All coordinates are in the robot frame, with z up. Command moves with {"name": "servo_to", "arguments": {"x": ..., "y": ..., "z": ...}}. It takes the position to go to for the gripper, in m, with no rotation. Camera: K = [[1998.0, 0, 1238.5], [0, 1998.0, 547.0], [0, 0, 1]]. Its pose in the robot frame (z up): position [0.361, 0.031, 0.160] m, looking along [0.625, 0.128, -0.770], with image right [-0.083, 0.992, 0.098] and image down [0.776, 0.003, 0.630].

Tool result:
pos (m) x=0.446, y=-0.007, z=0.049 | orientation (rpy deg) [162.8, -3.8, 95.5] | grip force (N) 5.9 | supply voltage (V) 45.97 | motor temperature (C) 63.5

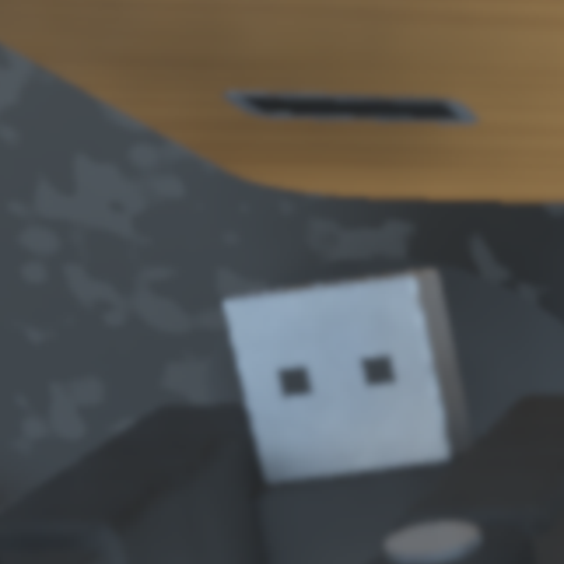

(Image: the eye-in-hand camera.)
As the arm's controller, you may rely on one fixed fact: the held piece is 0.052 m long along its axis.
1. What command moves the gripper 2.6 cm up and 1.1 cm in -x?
{"name": "servo_to", "arguments": {"x": 0.435, "y": -0.007, "z": 0.075}}

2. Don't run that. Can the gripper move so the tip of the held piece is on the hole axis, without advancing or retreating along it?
{"name": "servo_to", "arguments": {"x": 0.448, "y": -0.007, "z": 0.046}}
